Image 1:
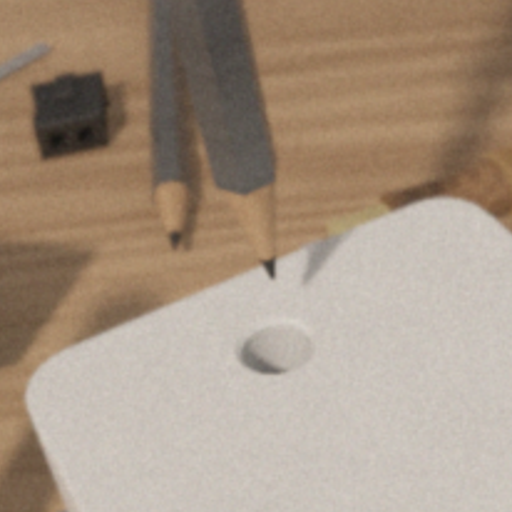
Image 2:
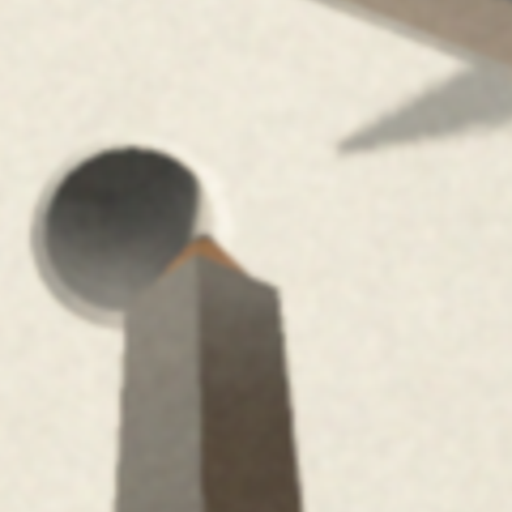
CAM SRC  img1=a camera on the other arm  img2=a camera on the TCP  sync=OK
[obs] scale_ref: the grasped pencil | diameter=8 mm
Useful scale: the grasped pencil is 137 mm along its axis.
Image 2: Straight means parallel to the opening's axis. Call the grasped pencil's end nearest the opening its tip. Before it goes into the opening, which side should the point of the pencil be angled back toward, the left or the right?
It should be angled back toward the left.
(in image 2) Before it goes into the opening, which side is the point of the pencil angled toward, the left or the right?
It's angled toward the right.
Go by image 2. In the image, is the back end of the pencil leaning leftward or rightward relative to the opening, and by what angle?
Leftward, 5°
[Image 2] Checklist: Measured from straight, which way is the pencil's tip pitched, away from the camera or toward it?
The tip is pitched 2° away from the camera.
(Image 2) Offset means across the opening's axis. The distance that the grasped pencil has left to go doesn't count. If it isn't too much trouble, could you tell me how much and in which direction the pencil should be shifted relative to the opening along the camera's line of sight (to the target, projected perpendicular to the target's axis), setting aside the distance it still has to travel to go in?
0.7 mm away from the camera
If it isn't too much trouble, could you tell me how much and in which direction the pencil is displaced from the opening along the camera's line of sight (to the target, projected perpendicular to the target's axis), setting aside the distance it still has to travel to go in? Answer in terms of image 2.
0.7 mm toward the camera
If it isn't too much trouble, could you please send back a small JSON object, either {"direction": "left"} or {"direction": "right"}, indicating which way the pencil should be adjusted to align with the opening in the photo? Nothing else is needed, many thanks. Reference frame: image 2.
{"direction": "left"}
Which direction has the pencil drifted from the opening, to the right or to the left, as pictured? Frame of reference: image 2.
It has drifted to the right.
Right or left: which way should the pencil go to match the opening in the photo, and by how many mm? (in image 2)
Left, 3.4 mm
